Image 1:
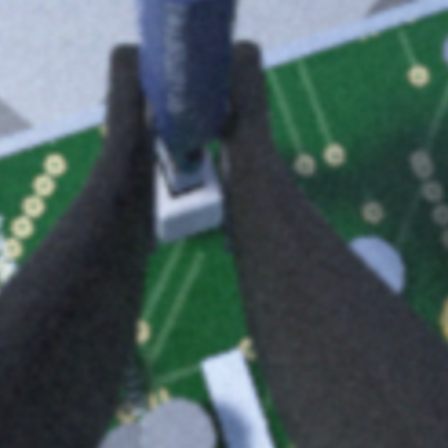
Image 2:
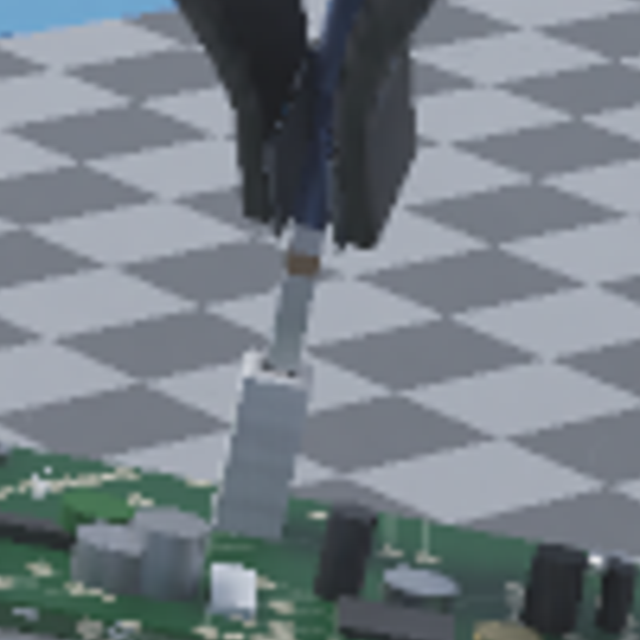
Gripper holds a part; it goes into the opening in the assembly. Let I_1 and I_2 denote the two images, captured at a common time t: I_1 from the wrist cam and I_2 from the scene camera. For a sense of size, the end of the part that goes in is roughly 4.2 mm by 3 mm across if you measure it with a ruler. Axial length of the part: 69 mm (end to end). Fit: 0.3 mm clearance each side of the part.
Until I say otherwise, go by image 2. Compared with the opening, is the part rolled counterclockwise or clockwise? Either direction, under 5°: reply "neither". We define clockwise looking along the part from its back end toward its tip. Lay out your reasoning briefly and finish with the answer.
Across its tip, its midline runs from [264, 361] to [296, 367]
Matched to the opening, that would run from [264, 361] to [296, 367]
So it's rolled about 0°
Answer: neither

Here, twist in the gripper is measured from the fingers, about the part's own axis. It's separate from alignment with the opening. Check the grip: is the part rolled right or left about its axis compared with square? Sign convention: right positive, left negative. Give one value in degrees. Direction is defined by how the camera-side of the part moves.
17

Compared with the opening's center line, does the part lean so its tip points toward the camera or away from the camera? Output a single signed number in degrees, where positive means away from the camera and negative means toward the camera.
0
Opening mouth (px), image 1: [180, 170]
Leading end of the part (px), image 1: [180, 166]
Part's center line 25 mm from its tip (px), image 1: [181, 106]
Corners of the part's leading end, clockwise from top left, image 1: [159, 150], [188, 140], [202, 182], [172, 192]
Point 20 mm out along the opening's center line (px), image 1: [181, 123]
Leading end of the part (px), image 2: [280, 364]
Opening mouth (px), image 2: [279, 366]
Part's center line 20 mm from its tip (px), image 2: [325, 155]
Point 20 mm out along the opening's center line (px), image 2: [323, 158]
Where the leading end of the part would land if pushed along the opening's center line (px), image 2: [280, 365]
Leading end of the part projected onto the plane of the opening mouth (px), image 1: [180, 167]
